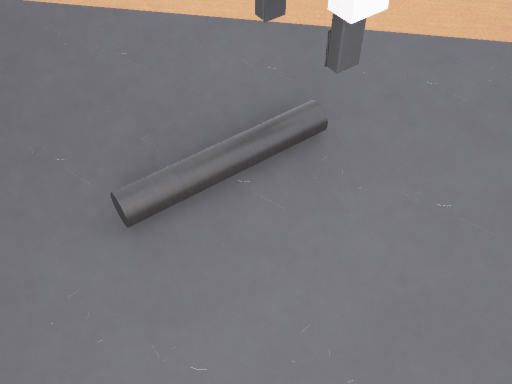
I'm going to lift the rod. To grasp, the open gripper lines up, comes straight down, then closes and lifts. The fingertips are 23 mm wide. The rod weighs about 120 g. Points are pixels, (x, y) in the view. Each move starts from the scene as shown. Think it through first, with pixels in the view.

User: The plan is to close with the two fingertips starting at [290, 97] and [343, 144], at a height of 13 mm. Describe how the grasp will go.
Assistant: Way in: clear.
The fingers overlap it by 17 mm from their tips.
Width at the pads: 28 mm
Once gripped, the pads press on it head-on.
Weight: about 120 g
Center of mass: [226, 159], 91 mm horizontally from the middle of where it's gripped
The pads can hold that.
Answer: It's held firmly, and lifts cleanly.

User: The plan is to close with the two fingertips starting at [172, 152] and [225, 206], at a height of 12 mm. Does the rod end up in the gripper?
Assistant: Way in: clear.
The fingers overlap it by 18 mm from their tips.
Width at the pads: 30 mm
Once gripped, the pads press on it head-on.
Weight: about 120 g
Center of mass: [226, 159], 30 mm horizontally from the middle of where it's gripped
The pads can hold that.
Answer: Yes

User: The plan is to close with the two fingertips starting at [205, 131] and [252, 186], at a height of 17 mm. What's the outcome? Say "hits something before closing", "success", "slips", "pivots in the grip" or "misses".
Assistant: Way in: clear.
The fingers overlap it by 13 mm from their tips.
Width at the pads: 29 mm
Once gripped, the pads press on it about 15° from head-on.
Weight: about 120 g
Center of mass: [226, 159], 1 mm horizontally from the middle of where it's gripped
The pads can hold that.
Answer: success

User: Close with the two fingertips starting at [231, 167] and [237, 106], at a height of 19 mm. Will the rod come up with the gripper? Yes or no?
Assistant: Way in: a finger hits the rod at [217, 160].
Answer: No

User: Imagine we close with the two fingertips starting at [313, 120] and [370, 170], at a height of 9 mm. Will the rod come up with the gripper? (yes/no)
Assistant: Way in: a finger hits the rod at [316, 101].
Answer: no

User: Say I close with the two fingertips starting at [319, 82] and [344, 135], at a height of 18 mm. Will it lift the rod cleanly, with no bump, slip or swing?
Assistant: Way in: clear.
The fingers overlap it by 8 mm from their tips.
They only catch its edge, so the first finger pushes it aside.
Answer: No
